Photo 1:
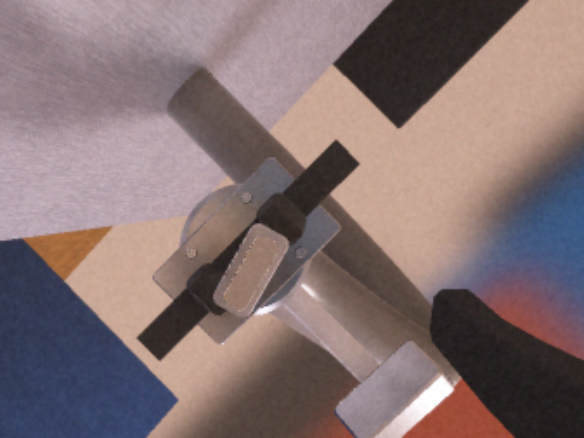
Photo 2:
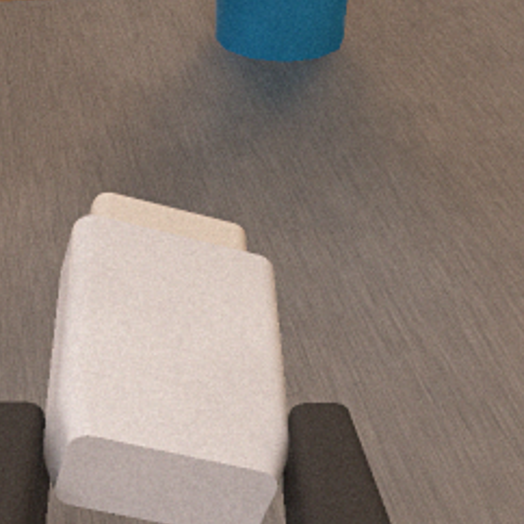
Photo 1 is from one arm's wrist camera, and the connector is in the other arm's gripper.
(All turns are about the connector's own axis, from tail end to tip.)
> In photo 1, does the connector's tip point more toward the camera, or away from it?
Toward
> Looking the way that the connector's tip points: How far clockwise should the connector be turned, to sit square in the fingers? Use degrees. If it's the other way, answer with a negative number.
-16
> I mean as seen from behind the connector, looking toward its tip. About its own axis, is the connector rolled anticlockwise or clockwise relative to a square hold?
Clockwise
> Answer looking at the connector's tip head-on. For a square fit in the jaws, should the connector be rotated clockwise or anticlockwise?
Clockwise
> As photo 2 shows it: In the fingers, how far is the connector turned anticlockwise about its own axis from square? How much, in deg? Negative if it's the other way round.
-16
